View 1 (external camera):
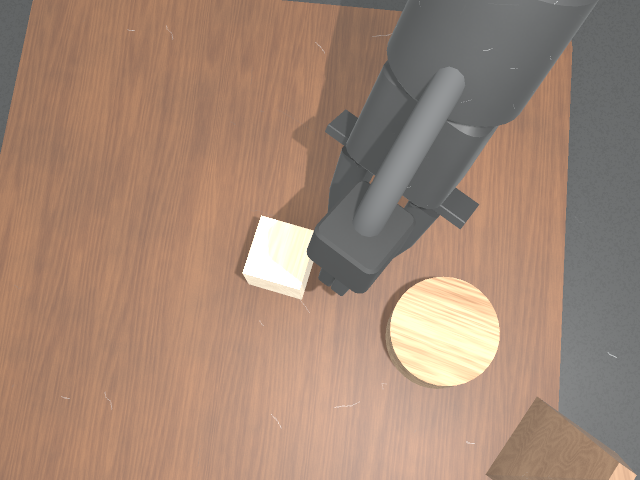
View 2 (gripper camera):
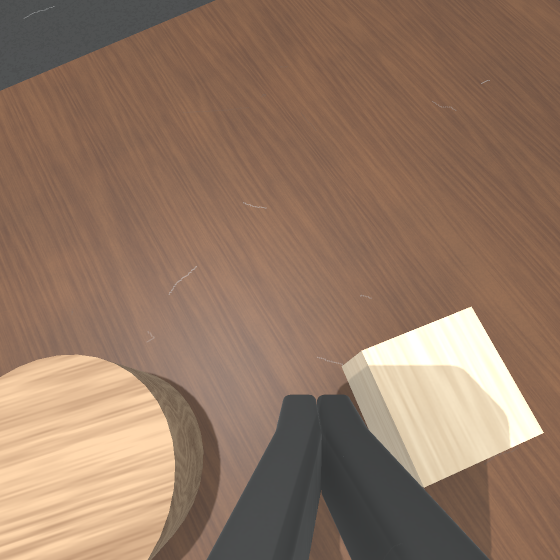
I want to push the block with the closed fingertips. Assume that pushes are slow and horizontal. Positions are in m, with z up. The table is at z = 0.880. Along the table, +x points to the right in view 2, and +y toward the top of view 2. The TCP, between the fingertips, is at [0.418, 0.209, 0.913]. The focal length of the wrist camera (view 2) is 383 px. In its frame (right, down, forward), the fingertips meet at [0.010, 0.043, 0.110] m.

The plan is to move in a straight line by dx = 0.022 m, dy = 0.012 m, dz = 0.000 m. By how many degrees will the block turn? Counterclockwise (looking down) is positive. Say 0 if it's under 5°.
-17

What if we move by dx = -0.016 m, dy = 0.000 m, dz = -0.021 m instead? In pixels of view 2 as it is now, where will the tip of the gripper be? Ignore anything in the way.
[263, 426]

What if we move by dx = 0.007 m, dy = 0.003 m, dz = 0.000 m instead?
[338, 416]

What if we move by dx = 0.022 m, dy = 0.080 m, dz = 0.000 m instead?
[371, 186]

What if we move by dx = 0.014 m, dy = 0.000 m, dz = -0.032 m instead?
[346, 425]
